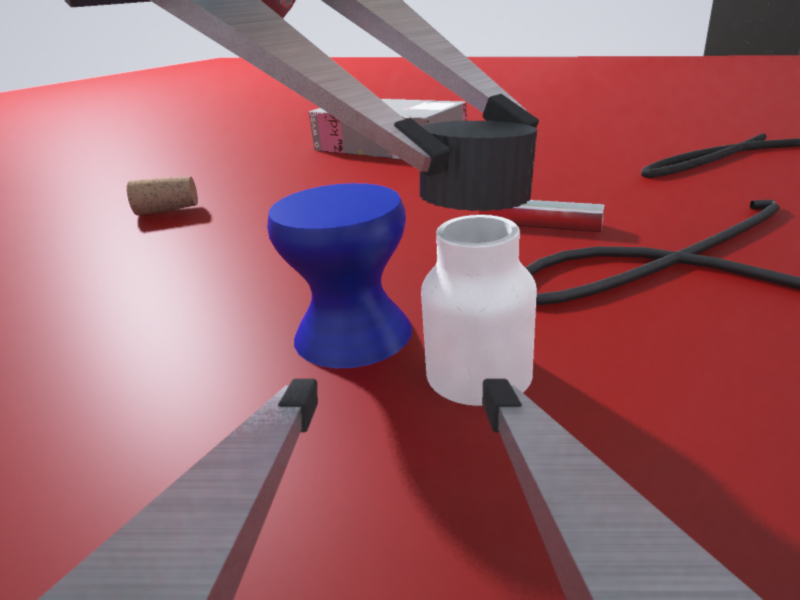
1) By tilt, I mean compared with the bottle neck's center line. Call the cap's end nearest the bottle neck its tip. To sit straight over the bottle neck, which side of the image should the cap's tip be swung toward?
Right

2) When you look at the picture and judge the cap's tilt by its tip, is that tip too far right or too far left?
The tip is too far left.

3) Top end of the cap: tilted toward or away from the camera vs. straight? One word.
away

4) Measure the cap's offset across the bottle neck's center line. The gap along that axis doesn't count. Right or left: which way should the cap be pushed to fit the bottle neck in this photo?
It should be pushed to the right.

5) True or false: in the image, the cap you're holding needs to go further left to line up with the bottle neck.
False
